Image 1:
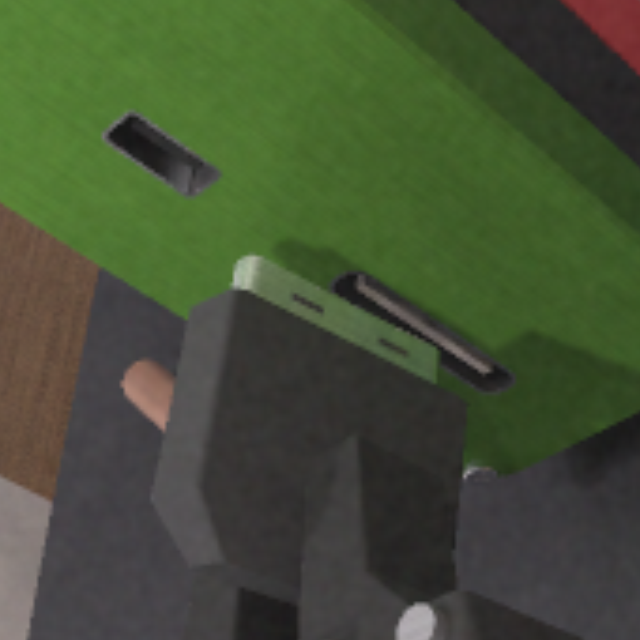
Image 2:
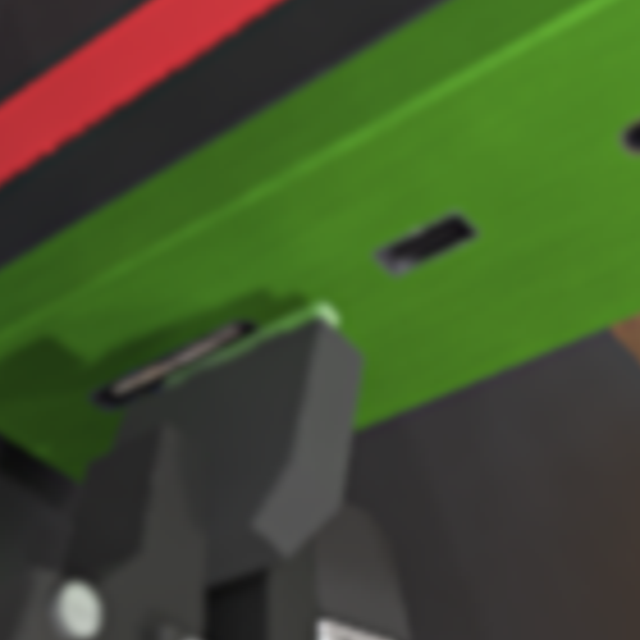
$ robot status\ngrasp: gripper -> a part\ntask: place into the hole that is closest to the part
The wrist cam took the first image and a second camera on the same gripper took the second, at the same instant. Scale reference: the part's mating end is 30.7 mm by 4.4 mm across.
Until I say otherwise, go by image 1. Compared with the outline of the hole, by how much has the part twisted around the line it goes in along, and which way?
Anticlockwise, 3°.
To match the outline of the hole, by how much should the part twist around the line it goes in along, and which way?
Clockwise, 3°.
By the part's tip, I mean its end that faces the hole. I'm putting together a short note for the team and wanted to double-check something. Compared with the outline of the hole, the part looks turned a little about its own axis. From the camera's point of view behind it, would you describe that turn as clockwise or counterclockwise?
Counterclockwise
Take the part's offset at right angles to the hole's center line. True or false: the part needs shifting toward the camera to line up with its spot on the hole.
False
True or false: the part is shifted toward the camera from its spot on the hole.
True
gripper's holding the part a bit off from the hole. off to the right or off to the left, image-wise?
to the left
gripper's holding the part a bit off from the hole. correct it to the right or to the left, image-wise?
to the right
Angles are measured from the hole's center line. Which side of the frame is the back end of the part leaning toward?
Left
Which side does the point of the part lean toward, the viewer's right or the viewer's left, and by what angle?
The viewer's right, 6°
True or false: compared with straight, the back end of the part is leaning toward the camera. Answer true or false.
false
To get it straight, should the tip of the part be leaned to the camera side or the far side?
Lean it 12° to the far side.
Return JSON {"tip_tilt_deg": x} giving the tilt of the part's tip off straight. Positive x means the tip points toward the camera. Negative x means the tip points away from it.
{"tip_tilt_deg": 12}
